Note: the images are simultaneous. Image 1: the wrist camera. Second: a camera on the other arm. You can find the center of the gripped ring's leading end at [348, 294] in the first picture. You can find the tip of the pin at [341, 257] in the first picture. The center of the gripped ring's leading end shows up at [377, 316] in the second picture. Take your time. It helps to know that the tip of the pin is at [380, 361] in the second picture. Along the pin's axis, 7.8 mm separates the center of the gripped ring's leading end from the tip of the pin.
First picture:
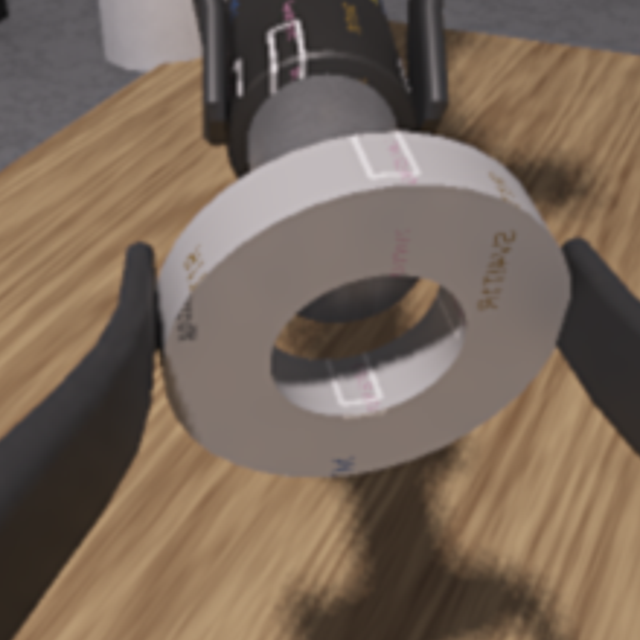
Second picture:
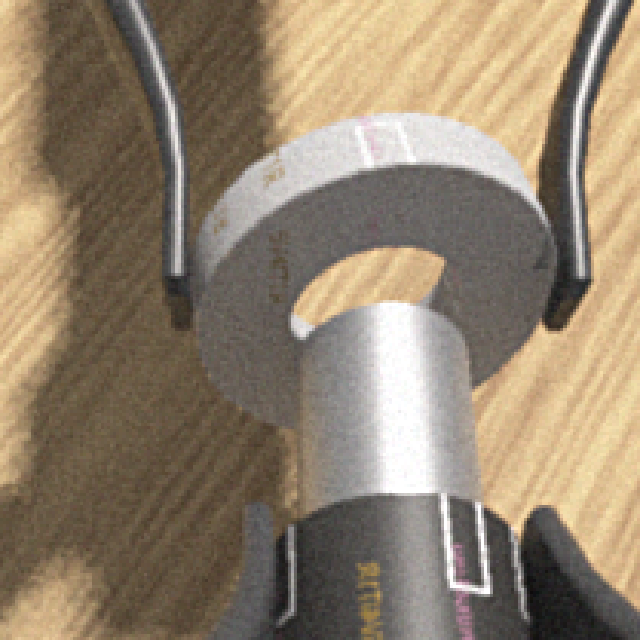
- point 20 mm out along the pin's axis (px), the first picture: [358, 358]
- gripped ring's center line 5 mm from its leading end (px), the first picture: [358, 321]
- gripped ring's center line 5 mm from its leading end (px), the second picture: [369, 291]
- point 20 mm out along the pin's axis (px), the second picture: [372, 252]
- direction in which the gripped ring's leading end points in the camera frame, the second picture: [0.16, 0.82, -0.54]
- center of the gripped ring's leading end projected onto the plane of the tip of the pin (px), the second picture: [380, 360]
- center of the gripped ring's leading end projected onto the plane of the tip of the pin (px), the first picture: [341, 257]

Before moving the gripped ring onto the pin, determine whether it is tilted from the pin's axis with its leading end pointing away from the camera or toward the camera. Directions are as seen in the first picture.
toward

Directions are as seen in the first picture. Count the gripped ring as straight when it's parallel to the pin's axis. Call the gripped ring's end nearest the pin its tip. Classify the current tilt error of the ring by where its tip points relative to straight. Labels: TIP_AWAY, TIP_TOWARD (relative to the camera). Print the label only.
TIP_TOWARD
